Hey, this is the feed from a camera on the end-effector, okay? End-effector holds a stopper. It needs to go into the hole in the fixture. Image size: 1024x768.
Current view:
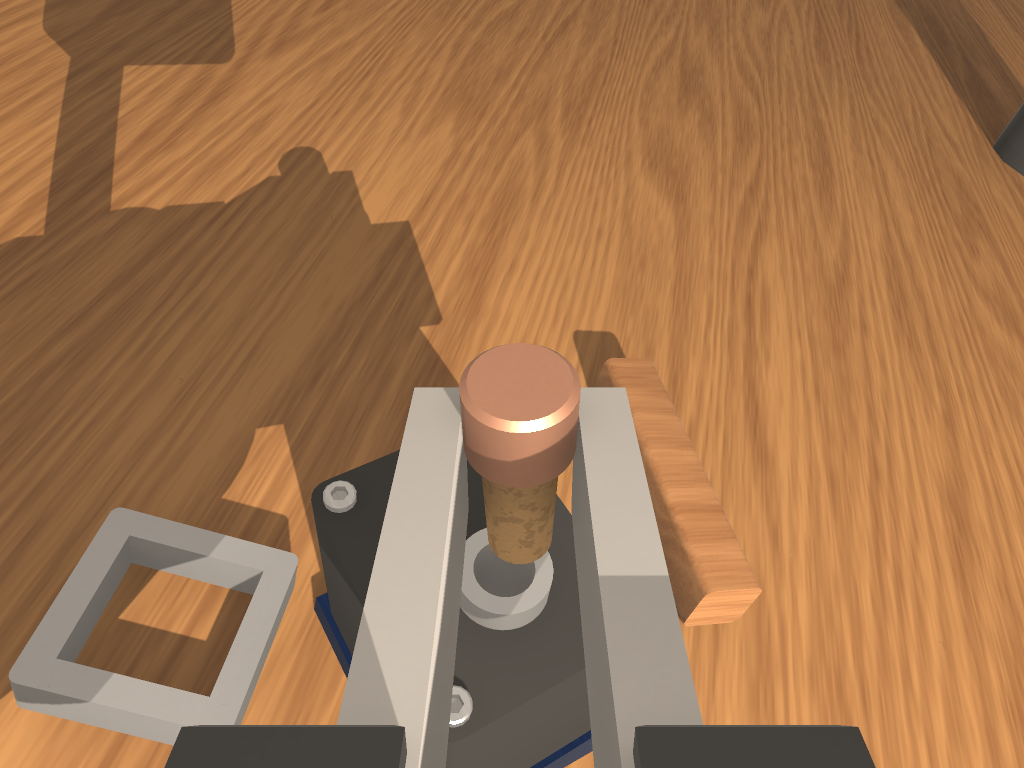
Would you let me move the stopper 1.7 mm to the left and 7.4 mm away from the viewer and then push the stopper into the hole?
No. Tilt the stopper's back end 6° to the right, pivoting on its tip. Then make that move, and guide it straight in.
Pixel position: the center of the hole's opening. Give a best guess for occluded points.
[504, 568]
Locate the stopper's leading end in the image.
[520, 536]
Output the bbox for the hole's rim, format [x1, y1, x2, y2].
[473, 541, 535, 597]
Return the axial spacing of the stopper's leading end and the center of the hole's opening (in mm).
25.1
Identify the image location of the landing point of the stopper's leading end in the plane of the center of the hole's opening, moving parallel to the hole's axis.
[507, 605]
